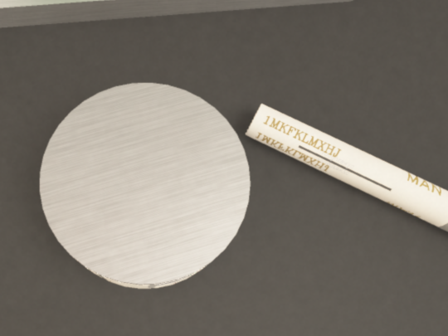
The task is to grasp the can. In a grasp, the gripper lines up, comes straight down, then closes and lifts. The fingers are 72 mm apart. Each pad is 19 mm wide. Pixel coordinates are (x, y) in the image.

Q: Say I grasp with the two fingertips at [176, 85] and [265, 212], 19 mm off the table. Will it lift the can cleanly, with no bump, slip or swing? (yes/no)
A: no
